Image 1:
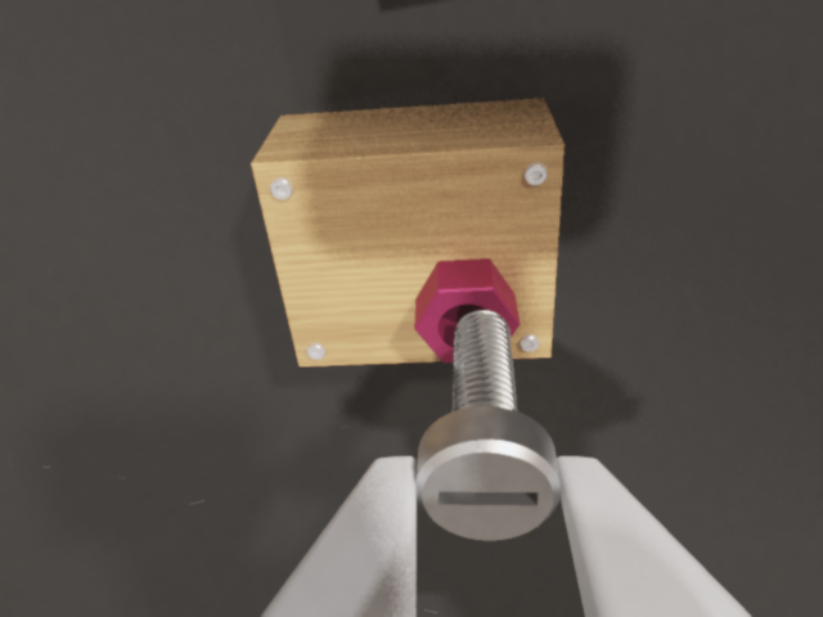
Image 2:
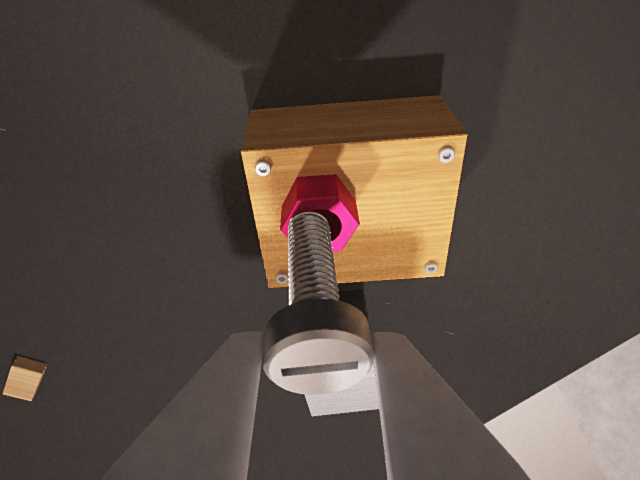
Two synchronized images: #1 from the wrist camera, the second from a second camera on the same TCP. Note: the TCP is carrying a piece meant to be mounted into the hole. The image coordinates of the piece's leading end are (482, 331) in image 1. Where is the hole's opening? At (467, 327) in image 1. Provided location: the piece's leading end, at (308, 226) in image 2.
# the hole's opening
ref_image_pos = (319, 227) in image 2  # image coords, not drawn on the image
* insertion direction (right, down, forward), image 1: [0.04, -0.58, 0.81]
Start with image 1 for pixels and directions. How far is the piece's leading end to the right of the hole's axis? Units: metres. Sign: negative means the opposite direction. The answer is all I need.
0.0032
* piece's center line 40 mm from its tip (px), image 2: (317, 346)
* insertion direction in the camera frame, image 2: [-0.03, -0.63, 0.78]
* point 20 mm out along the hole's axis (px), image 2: (322, 276)
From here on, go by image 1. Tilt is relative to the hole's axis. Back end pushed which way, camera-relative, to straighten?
Away from the camera.
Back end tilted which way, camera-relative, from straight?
Toward the camera.
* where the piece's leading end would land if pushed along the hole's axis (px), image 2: (308, 225)
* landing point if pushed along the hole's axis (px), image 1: (482, 330)
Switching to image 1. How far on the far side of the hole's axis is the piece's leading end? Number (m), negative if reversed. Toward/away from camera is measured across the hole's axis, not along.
0.0010
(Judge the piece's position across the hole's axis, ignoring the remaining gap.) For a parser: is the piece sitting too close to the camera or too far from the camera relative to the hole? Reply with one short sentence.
It is too far from the camera.
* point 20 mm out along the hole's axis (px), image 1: (470, 391)
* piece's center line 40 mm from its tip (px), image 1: (486, 472)
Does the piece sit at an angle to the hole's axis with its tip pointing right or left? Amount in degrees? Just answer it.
right, 2.1°
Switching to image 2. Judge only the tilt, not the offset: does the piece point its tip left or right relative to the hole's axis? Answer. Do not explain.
left
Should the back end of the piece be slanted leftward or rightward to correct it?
It should be slanted leftward.
